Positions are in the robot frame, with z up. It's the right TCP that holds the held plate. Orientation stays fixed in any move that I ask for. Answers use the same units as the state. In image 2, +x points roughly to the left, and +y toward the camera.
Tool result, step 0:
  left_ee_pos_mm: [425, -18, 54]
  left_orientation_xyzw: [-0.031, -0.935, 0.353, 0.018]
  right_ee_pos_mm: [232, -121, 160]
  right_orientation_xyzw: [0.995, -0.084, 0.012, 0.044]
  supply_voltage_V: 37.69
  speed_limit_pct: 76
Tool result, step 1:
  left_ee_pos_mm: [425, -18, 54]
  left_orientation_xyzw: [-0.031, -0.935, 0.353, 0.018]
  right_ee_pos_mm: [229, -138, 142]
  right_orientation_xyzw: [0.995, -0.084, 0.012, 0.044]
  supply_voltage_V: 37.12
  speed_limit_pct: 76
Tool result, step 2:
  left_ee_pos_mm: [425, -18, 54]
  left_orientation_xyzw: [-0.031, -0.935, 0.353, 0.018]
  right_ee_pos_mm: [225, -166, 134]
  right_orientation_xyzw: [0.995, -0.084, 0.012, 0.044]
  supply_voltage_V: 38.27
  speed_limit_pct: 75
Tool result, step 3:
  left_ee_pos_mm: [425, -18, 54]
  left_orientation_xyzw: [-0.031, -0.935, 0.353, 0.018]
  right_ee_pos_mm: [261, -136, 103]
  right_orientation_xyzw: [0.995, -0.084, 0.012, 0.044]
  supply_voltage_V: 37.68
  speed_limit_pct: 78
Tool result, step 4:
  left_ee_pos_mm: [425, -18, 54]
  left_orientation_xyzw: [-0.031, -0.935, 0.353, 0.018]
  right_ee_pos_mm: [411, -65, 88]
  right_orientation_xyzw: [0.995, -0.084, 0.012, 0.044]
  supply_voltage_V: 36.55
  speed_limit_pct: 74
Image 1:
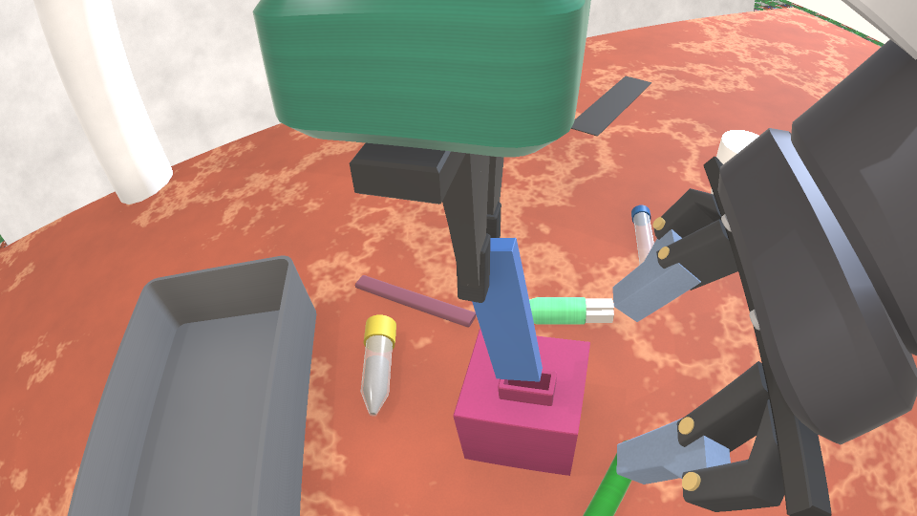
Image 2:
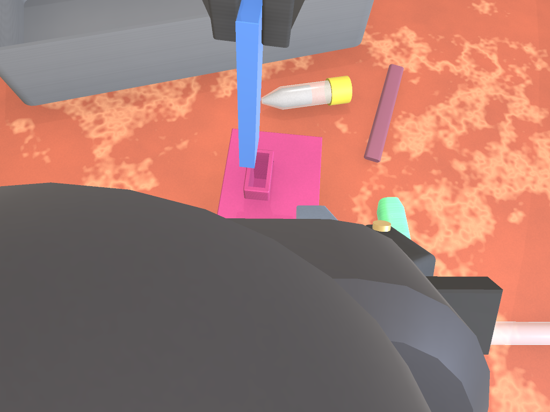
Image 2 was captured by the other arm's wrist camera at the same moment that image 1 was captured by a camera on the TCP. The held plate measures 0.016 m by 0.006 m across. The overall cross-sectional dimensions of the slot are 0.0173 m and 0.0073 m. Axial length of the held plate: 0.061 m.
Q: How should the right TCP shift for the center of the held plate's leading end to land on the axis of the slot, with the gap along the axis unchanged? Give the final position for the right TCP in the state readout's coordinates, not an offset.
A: [407, -62, 88]

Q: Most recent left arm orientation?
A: [-0.031, -0.935, 0.353, 0.018]

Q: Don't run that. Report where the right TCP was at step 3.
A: [261, -136, 103]
